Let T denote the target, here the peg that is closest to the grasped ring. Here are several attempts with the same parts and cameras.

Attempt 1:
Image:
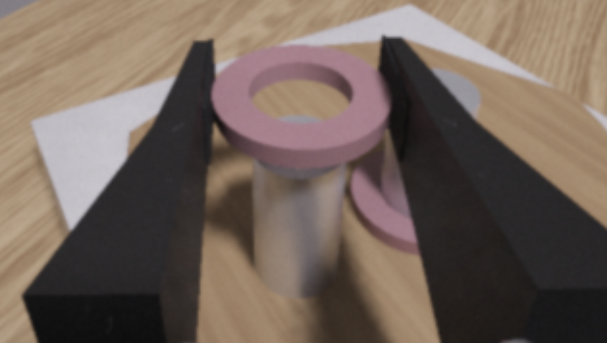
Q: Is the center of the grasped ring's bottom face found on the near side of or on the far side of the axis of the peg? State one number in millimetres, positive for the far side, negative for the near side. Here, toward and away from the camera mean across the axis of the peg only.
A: 0.0

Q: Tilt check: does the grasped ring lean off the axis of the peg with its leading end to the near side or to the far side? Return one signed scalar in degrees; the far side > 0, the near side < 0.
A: 0

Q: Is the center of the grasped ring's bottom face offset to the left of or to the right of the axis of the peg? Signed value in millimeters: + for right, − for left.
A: 0.0

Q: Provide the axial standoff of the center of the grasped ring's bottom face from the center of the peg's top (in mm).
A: 10.6 mm

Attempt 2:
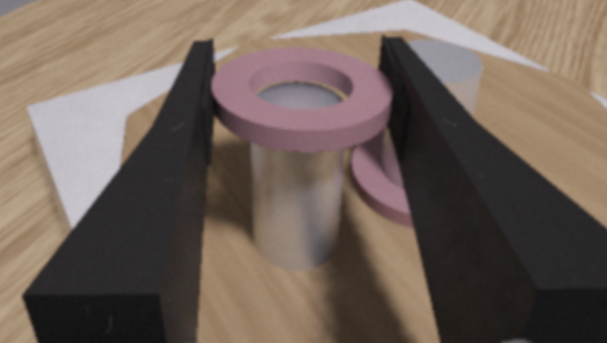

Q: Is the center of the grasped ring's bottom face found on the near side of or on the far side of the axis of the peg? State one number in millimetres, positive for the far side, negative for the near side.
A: -3.0

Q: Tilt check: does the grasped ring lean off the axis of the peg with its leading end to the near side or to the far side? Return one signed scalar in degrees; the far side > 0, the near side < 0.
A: -6

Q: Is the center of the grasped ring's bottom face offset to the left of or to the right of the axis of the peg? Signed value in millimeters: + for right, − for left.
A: 0.4

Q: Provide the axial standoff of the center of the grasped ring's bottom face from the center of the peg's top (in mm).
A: 3.0 mm

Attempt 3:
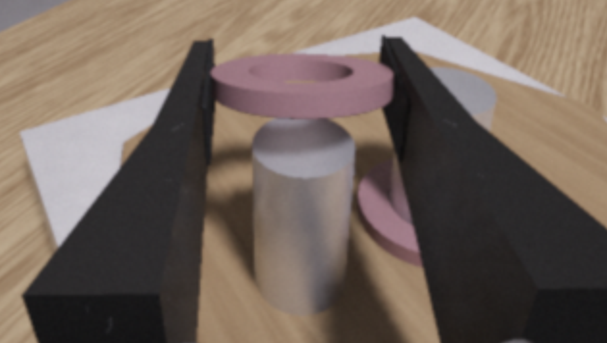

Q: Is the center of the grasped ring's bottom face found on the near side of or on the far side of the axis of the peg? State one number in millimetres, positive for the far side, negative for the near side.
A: 6.7

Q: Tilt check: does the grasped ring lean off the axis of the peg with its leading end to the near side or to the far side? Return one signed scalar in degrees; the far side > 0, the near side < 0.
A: -18

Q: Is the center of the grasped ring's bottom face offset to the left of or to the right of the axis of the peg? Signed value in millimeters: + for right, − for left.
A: -0.8

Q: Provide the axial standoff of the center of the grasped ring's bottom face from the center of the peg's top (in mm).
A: 8.7 mm

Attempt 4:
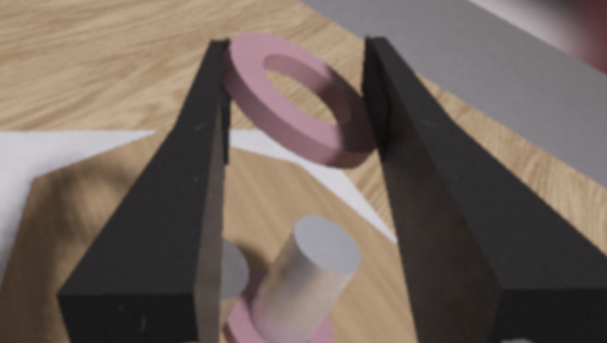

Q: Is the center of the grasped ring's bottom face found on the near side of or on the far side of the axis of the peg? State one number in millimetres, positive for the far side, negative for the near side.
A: -1.7

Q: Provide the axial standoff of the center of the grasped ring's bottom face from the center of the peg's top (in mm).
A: 54.6 mm
